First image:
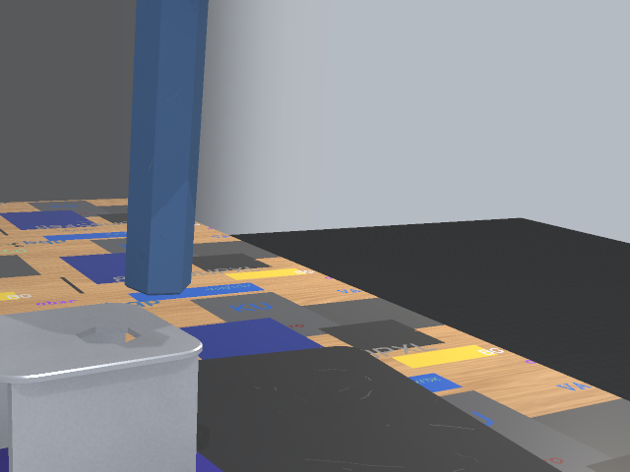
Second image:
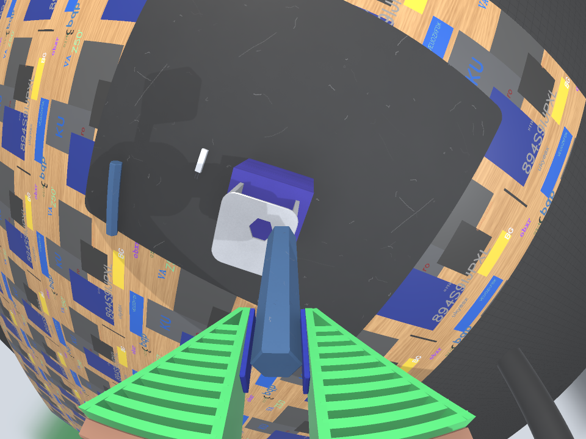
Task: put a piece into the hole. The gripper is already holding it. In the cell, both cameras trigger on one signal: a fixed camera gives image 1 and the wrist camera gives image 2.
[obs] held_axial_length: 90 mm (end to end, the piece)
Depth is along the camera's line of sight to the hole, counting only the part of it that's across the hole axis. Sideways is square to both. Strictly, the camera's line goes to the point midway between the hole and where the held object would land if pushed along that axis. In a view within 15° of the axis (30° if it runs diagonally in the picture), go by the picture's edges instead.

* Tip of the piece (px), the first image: (158, 286)
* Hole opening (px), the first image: (108, 335)
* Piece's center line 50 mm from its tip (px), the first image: (168, 78)
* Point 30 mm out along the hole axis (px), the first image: (108, 218)
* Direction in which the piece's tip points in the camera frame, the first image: [-0.10, 0.96, 0.27]
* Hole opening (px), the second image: (261, 230)
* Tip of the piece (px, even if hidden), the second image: (282, 236)
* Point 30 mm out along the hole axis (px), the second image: (251, 251)
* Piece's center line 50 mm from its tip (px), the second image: (279, 289)
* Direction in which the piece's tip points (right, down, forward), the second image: [-0.01, -0.38, 0.92]
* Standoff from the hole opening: 15 mm
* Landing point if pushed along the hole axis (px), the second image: (284, 227)
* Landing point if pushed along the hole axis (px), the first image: (157, 346)
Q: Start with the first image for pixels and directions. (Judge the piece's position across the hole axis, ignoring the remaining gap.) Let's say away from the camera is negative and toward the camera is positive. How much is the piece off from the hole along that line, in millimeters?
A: +10 mm
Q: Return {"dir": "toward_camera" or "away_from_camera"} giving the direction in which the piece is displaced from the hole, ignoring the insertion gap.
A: {"dir": "toward_camera"}
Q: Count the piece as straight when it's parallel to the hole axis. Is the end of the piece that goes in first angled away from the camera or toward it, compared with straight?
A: away
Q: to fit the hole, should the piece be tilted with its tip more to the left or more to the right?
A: right
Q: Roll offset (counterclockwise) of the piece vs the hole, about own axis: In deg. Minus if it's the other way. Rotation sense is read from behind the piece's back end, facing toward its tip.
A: 17
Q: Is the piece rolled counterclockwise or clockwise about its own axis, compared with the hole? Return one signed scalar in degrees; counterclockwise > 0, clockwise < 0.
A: 17
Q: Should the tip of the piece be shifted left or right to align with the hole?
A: Left
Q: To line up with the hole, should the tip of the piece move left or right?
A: Left
